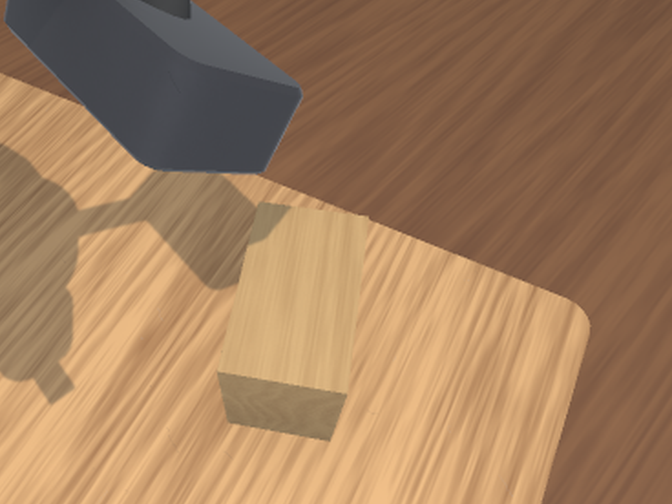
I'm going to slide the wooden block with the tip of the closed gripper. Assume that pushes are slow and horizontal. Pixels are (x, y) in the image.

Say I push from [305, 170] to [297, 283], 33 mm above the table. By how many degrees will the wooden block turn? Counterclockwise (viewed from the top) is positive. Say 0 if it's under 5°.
0

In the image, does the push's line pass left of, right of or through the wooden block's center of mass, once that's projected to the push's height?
Through it

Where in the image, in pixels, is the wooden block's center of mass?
[295, 324]

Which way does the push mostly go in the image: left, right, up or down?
down
